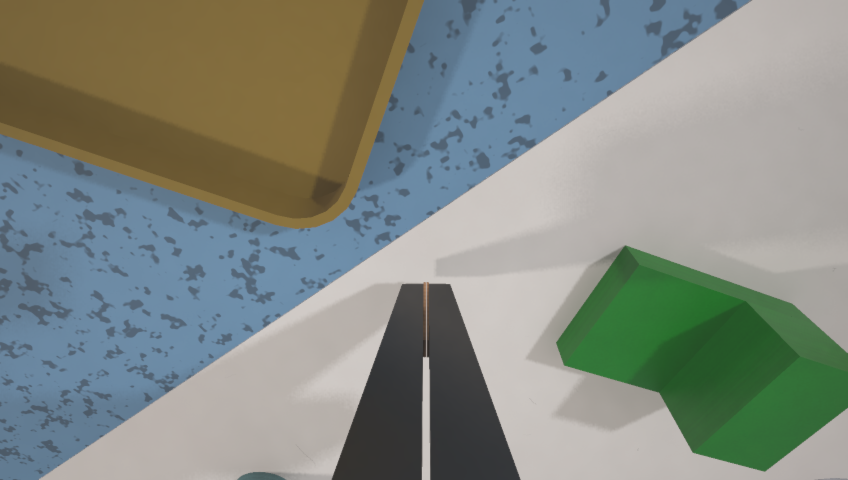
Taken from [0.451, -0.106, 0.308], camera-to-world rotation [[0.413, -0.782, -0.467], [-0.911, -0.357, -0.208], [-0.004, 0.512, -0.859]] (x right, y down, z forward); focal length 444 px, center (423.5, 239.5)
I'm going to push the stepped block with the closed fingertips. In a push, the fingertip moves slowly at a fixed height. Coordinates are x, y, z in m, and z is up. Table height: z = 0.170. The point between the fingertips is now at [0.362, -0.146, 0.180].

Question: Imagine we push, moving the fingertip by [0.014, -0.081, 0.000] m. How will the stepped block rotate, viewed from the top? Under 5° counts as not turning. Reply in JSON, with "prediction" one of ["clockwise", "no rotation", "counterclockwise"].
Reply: {"prediction": "no rotation"}

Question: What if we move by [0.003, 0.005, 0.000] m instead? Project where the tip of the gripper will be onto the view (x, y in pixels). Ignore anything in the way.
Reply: [415, 279]

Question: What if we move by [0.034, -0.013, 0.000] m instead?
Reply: [506, 228]

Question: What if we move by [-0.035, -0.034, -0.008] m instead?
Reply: [464, 364]

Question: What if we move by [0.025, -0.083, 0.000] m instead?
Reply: [658, 315]
